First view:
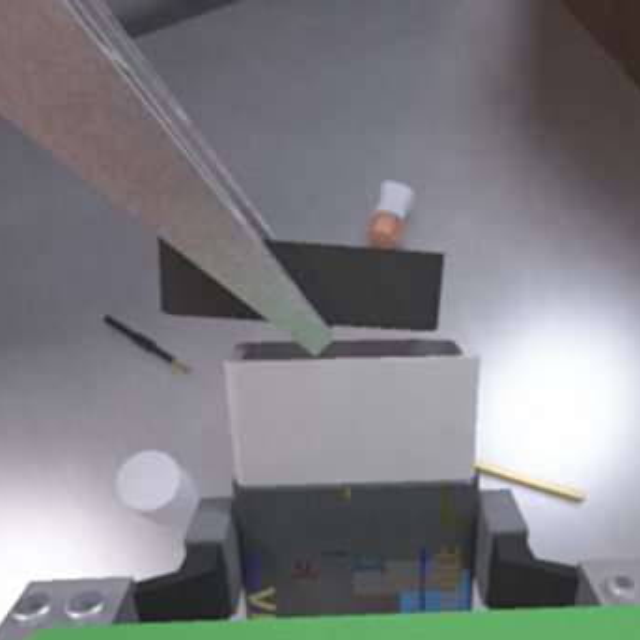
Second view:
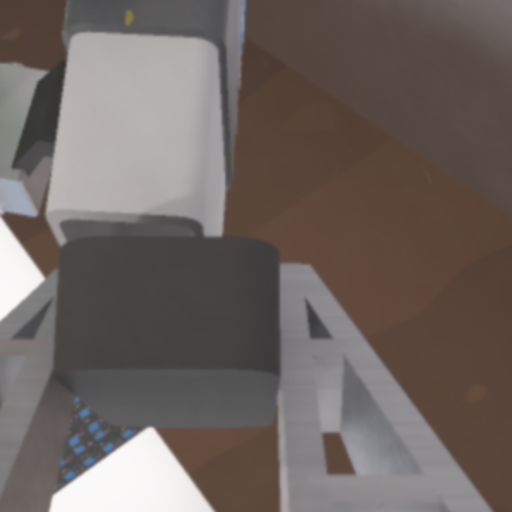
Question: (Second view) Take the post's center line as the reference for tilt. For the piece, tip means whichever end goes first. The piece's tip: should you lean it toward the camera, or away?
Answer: away
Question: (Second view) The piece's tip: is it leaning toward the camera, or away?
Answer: toward
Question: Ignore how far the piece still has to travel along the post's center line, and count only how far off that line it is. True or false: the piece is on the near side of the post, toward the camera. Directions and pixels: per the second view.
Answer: True
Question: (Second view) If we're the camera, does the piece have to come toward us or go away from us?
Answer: away from us
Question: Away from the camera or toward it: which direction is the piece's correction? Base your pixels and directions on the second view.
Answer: Away from the camera.
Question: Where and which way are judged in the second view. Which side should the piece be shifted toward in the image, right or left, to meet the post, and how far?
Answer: Left, 5.7 mm
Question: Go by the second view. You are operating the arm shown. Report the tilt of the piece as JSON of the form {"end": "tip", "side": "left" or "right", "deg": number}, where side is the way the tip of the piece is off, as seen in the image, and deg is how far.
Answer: {"end": "tip", "side": "left", "deg": 4}
